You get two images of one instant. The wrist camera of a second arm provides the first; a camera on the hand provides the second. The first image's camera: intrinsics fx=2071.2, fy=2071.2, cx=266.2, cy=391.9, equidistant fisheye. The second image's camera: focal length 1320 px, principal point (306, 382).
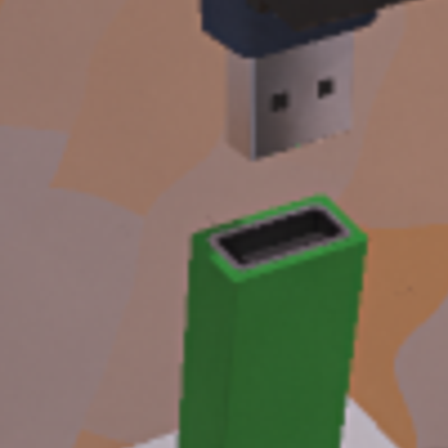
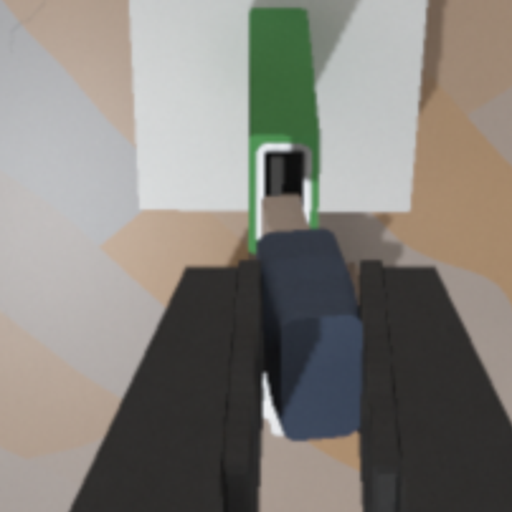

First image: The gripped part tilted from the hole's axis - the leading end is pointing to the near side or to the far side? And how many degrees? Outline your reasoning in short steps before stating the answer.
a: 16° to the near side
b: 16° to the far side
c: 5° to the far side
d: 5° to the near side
If it were straight, the gripped part would be seen about 56° from end-on
It's seen about 61° from end-on
Its back end leans 61 - 56 = 5° to the far side, so its leading end points to the near side
So: d
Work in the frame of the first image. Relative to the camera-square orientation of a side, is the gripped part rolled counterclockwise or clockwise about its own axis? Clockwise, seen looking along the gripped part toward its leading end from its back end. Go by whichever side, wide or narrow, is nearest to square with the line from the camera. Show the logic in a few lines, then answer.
Across its leading end, its midline runs from (238, 154) to (340, 121)
Square to the camera, that would run from (228, 137) to (351, 138)
So it's rolled about 34° counterclockwise
So: counterclockwise
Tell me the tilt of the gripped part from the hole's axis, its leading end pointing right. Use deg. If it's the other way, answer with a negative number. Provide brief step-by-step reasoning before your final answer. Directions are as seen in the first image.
Leading end at (289, 137)
10 mm back along its center line: (290, 45)
If it were straight, that would be at (298, 50)
The difference has a component of 8.6 px left
At about 10.58 px/mm, that's 8.6 / 10.58 = 0.8 mm
Its back end leans asin(0.8 / 10) = 5° that way, so its leading end points right
So: 5
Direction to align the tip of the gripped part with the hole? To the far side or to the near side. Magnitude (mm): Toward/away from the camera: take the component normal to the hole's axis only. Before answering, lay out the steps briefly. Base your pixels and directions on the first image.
The first image: leading end at (289, 137), hole at (280, 236)
The second image: leading end at (280, 241), hole at (283, 196)
Let g be the gap along the axis, d the offset away from the first image's camera, and s the offset to the right in the first image
s ≈ 0.0 mm
In the first image it looks 9.7 mm out along the axis: 0.8 g + 0.59 d = 9.7
In the second image it looks -0.6 mm across the axis (right is positive): 0.78 d - 0.63 s = -0.6
Solving: g = 12.7 mm, d = -0.8 mm
So: 0.8 mm to the far side
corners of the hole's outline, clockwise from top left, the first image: (213, 239), (318, 207), (345, 233), (240, 267)
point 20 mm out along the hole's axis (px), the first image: (296, 69)
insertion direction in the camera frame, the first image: [-0.07, 0.75, 0.65]
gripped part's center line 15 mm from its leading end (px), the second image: (299, 306)
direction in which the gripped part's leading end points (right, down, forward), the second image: [-0.15, -0.56, 0.82]
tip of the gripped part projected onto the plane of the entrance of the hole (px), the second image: (278, 192)
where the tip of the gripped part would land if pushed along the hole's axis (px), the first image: (279, 240)
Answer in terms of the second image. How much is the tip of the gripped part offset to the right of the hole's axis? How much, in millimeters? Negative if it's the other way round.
-0.6
